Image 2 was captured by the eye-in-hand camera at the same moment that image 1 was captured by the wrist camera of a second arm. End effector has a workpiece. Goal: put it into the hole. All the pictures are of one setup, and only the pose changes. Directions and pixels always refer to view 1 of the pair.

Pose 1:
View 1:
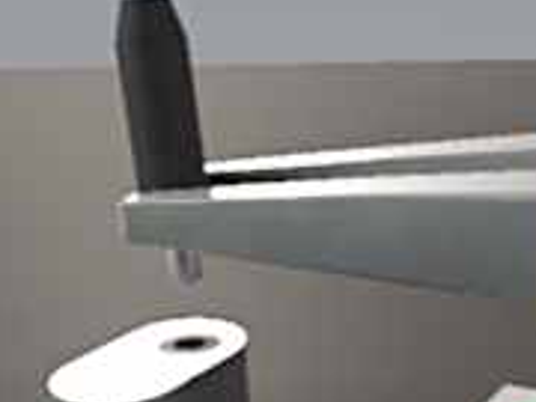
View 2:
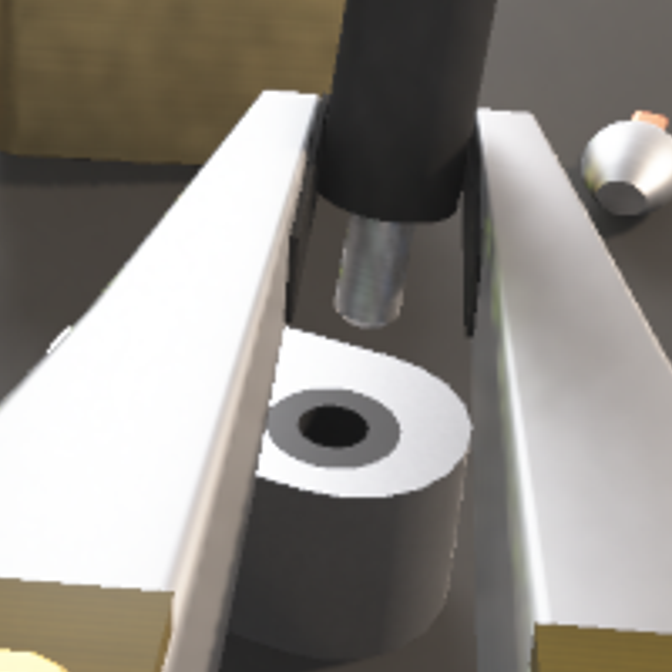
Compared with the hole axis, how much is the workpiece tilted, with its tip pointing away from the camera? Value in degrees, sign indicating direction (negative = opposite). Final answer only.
-5
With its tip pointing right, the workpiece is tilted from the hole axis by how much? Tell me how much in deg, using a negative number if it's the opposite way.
+3
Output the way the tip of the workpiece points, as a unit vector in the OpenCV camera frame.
[0.11, 0.95, 0.29]
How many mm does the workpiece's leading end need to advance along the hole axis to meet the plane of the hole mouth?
10.8 mm

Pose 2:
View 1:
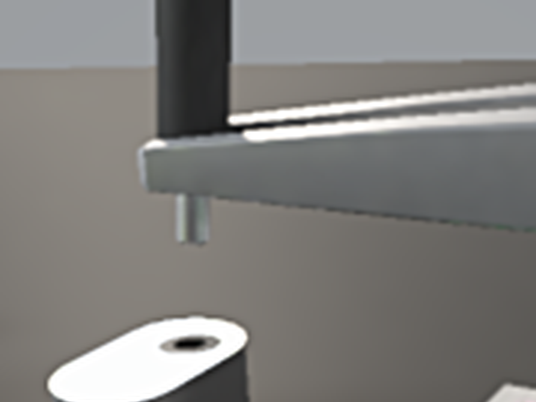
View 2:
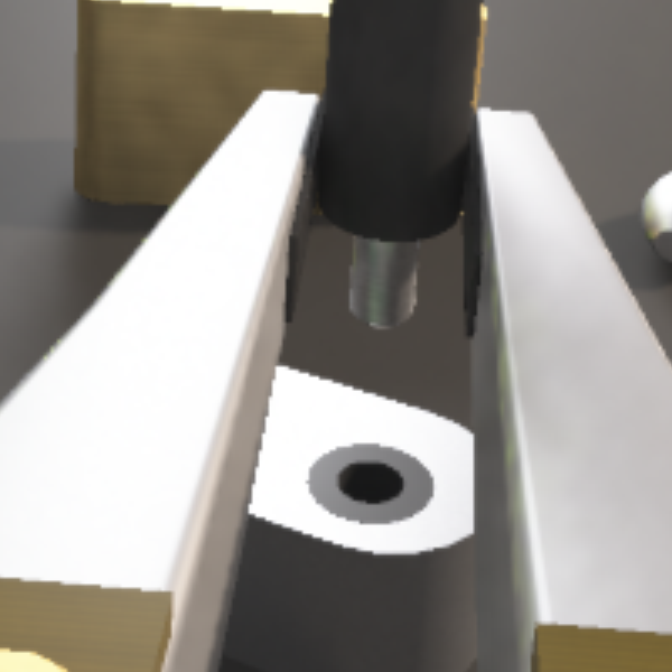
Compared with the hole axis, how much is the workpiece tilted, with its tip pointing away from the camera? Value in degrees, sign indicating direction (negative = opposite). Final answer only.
+2
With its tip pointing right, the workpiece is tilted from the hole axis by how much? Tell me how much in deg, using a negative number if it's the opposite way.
-5
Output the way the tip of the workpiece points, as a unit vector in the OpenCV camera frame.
[-0.05, 0.92, 0.38]
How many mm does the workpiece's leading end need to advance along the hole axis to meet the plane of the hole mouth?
18.6 mm
